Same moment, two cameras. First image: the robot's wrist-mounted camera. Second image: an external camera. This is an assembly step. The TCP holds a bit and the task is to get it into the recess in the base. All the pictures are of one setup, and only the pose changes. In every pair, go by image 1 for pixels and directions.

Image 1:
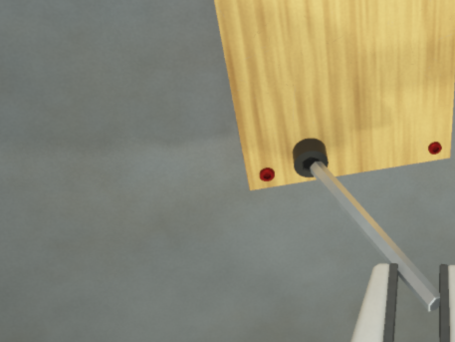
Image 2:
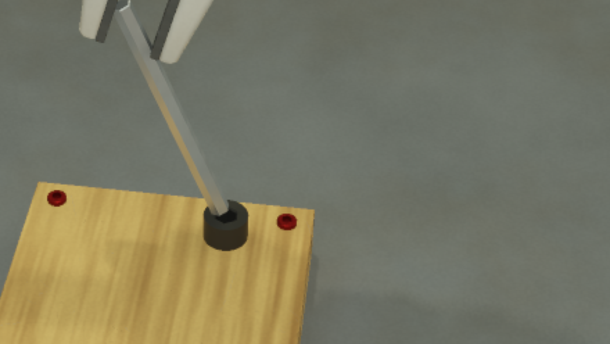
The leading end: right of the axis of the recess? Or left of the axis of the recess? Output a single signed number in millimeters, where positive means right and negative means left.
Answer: 1.2
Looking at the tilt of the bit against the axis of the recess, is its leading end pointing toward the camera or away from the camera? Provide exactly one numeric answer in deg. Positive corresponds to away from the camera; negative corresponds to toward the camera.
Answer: 0
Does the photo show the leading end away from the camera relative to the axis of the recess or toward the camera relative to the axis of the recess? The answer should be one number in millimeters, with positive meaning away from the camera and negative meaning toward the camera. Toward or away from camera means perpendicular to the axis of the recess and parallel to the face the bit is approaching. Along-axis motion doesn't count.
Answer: 0.6
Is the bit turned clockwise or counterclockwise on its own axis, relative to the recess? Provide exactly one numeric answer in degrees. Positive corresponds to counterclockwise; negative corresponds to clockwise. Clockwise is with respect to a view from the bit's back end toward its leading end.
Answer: 5
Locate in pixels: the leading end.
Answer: x=315, y=166
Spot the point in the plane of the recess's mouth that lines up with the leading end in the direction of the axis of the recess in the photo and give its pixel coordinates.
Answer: x=315, y=165

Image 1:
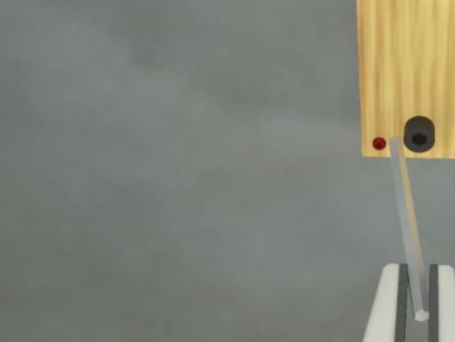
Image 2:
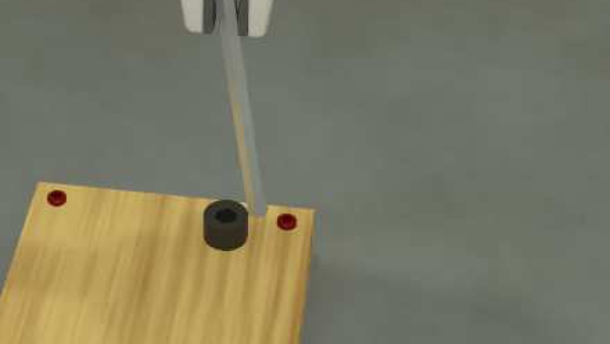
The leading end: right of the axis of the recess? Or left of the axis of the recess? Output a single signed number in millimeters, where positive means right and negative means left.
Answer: -7.0
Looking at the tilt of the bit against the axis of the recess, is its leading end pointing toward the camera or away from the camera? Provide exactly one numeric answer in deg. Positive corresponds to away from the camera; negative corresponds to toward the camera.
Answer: -5
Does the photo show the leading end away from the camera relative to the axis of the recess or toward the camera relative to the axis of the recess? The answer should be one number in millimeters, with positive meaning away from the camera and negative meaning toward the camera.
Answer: -1.6
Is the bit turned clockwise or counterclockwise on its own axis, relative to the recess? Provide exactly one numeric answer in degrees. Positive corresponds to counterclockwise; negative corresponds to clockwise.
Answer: -3
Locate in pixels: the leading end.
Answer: x=395, y=140
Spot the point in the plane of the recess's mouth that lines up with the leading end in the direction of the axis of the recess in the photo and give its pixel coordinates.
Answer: x=395, y=134

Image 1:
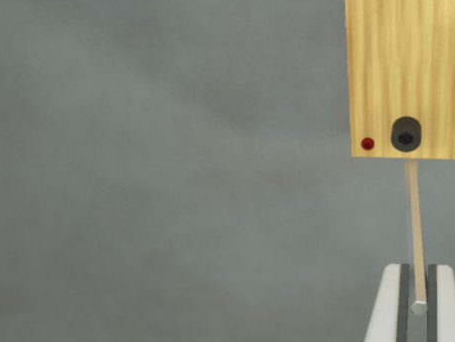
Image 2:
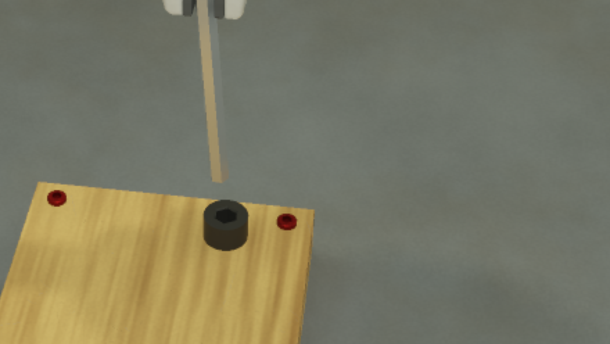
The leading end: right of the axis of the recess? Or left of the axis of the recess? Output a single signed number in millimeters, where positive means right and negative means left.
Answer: 2.1
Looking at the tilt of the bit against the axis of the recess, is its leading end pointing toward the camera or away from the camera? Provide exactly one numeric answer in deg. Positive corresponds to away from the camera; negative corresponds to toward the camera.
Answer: 4
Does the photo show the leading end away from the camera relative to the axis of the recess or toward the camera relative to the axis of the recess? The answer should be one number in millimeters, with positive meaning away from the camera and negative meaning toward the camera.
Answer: 3.6
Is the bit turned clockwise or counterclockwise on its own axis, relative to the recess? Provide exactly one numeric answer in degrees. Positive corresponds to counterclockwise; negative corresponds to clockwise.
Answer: 20
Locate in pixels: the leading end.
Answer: x=411, y=163
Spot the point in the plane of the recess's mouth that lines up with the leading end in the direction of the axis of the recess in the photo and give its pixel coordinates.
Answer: x=412, y=149
